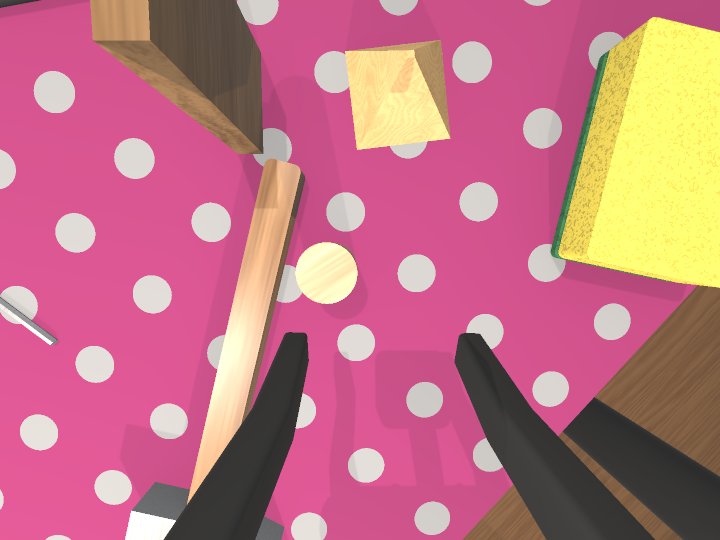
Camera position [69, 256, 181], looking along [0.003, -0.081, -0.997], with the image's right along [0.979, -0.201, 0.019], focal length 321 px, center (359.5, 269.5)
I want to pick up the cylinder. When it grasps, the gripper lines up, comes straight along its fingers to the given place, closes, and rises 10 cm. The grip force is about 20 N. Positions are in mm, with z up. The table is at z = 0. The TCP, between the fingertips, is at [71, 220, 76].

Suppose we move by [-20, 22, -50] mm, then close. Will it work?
Yes

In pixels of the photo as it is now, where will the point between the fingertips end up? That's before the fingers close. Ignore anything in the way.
[324, 281]

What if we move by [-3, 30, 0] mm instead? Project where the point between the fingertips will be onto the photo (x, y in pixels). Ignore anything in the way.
[357, 264]

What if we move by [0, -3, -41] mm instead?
[375, 326]

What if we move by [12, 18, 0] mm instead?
[408, 290]

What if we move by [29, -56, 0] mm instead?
[494, 485]

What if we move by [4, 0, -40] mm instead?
[382, 319]

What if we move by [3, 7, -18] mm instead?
[382, 314]

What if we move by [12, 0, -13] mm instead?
[411, 331]

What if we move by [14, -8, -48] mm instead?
[406, 326]
